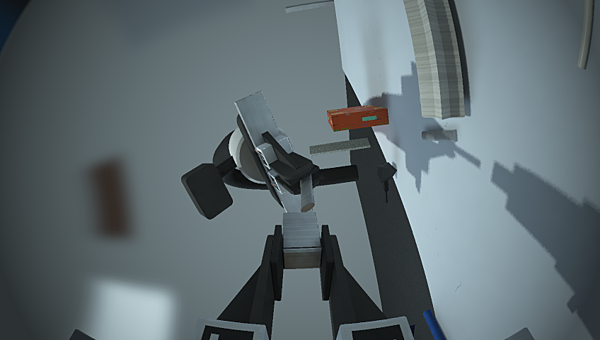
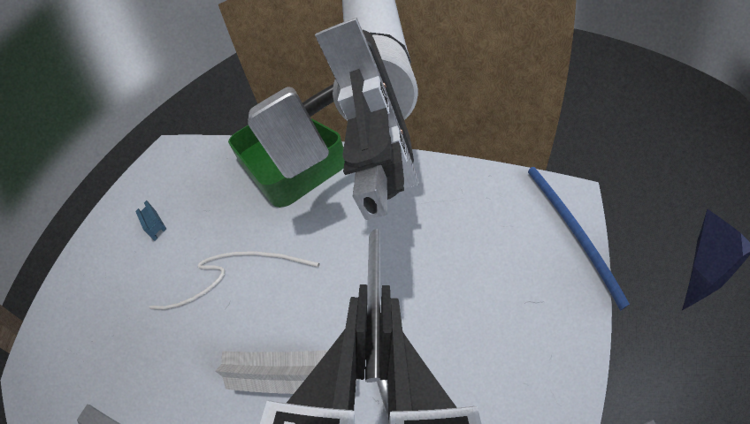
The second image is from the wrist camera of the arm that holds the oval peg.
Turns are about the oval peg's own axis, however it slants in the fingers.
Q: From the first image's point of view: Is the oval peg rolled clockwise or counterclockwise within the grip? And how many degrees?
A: counterclockwise, 16.4 degrees
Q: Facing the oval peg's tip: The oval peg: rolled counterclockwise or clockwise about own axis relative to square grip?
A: counterclockwise
